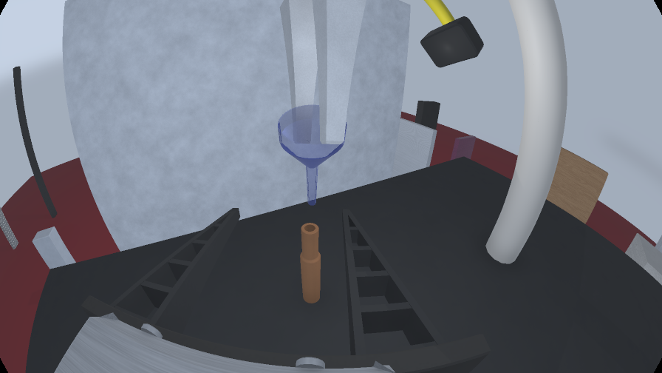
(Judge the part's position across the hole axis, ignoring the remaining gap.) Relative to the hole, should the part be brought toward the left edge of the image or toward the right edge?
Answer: It should be brought toward the left edge.
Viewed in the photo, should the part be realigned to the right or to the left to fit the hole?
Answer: Left
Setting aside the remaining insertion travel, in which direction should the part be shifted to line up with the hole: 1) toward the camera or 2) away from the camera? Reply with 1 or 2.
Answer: 1
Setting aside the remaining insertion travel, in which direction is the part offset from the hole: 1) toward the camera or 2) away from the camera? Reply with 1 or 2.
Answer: 2
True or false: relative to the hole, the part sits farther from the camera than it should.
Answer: True
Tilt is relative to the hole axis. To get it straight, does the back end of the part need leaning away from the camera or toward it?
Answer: Away from the camera
